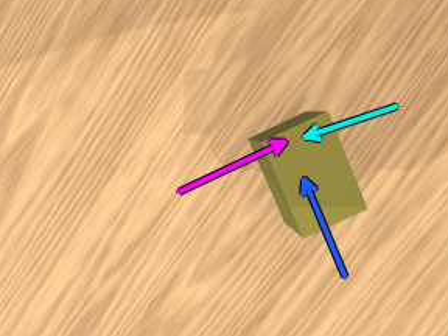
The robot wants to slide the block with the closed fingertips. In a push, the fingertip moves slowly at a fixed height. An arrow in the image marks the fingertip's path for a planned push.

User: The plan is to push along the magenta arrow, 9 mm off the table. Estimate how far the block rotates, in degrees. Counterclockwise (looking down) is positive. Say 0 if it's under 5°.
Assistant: -22
